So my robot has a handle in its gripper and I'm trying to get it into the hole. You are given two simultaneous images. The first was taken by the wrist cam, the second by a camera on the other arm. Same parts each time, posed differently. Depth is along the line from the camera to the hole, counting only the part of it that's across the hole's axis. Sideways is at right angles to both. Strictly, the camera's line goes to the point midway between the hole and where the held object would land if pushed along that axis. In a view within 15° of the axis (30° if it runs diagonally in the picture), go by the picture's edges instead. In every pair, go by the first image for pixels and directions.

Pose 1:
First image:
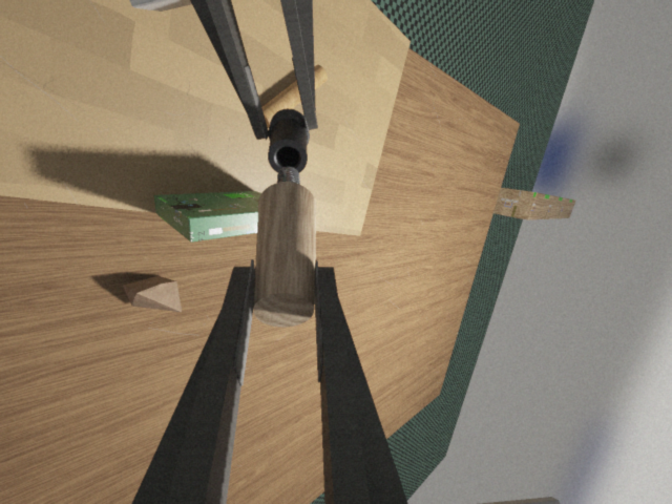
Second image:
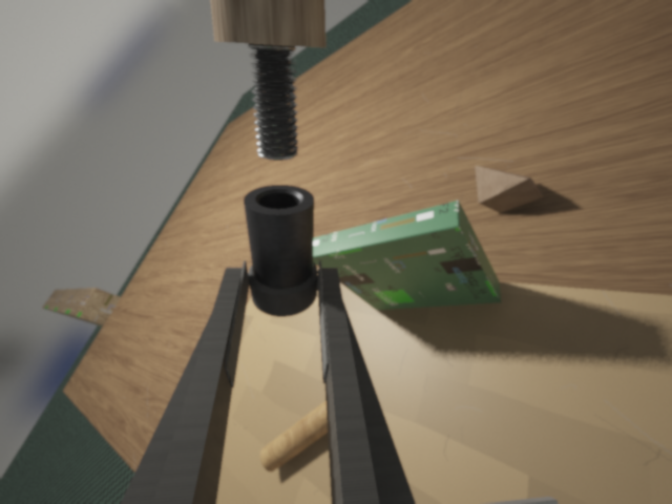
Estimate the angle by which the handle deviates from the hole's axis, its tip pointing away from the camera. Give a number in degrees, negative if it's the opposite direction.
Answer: -1
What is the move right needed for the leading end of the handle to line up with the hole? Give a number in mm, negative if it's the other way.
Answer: -0.9
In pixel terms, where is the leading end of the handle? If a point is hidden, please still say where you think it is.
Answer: x=288, y=176

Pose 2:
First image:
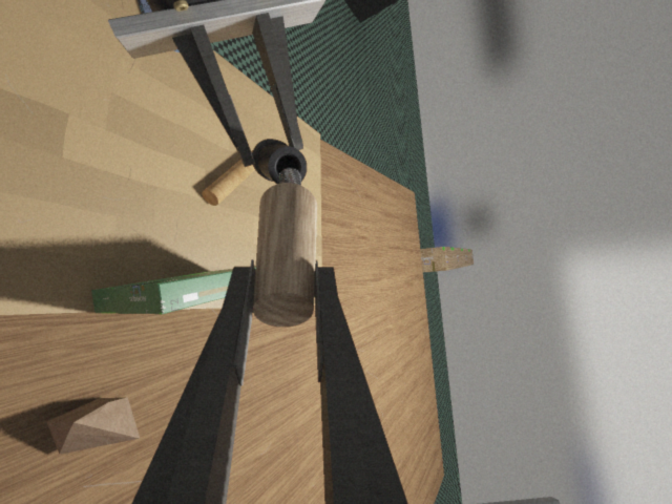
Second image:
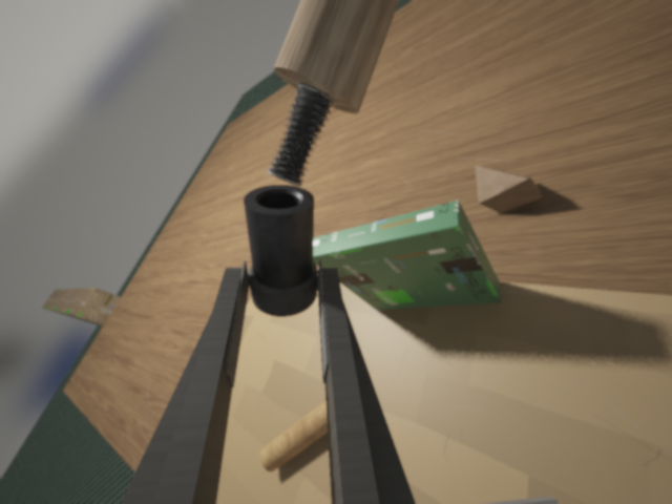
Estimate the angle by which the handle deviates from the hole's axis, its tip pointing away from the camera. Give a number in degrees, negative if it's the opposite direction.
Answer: 6
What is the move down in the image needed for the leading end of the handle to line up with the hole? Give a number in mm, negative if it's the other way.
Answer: -3.5
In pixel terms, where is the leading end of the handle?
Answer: x=290, y=177

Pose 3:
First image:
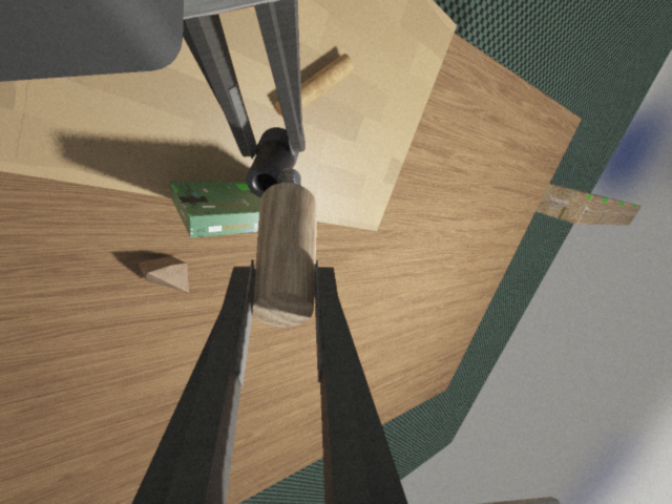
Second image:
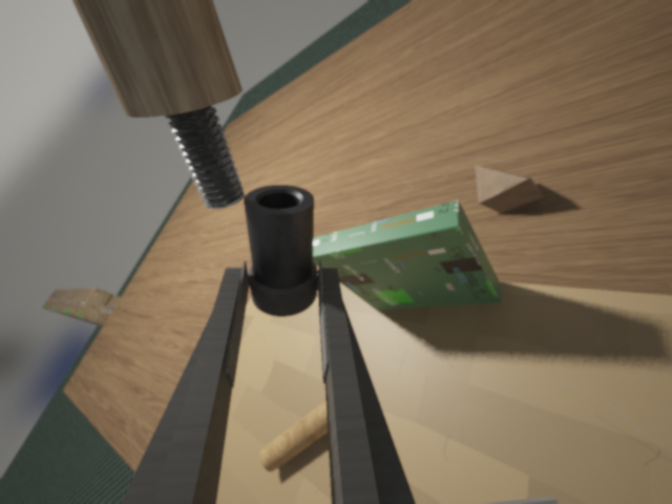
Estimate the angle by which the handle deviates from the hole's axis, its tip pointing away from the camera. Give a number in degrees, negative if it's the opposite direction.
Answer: 8
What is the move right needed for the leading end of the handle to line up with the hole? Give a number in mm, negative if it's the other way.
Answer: -9.2
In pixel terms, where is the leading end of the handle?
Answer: x=290, y=177

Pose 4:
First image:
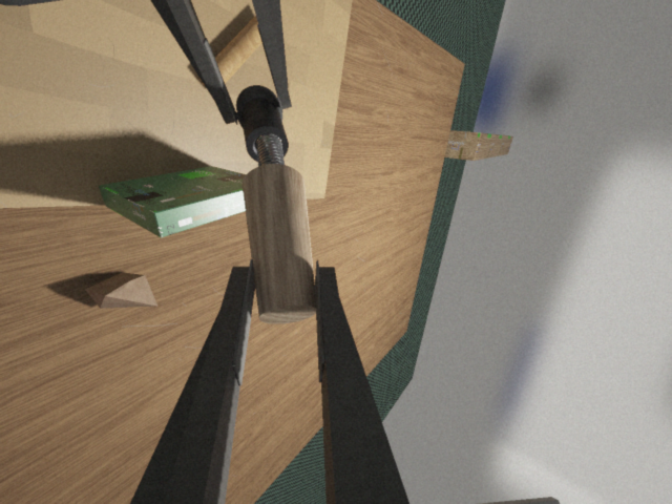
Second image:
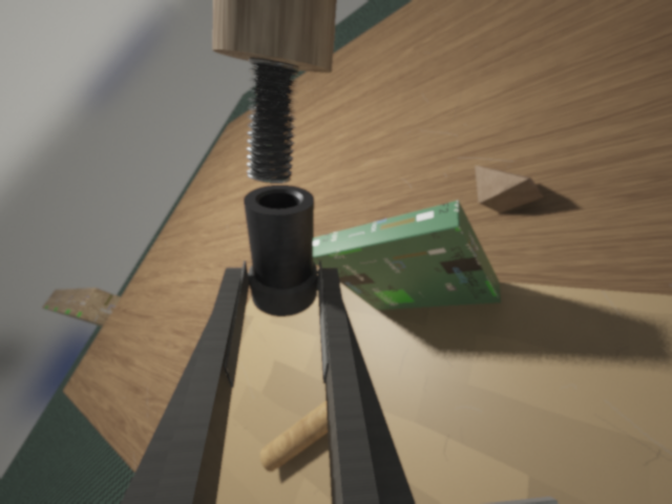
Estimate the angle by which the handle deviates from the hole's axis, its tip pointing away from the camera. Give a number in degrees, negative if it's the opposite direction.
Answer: -8
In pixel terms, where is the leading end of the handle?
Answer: x=269, y=143

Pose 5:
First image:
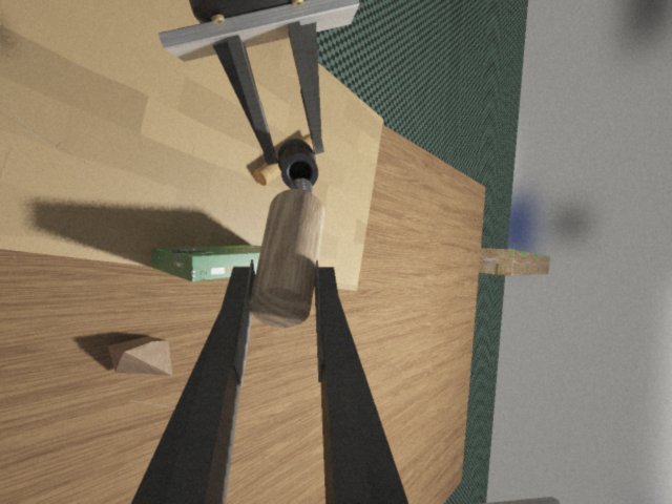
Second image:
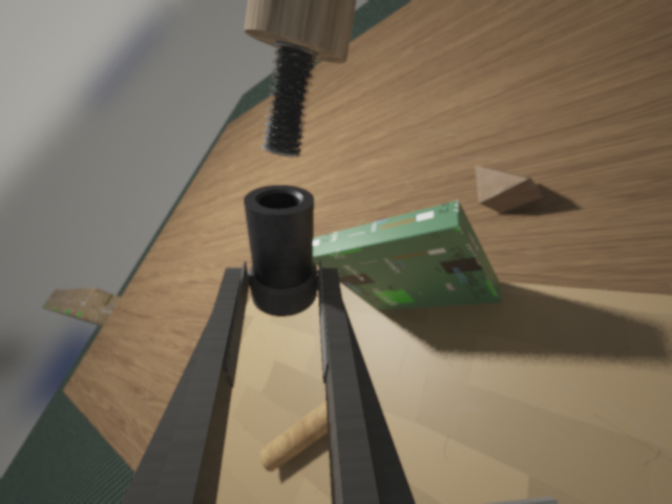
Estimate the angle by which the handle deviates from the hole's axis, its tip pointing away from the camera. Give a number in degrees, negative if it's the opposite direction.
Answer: -8
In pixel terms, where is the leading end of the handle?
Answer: x=301, y=187
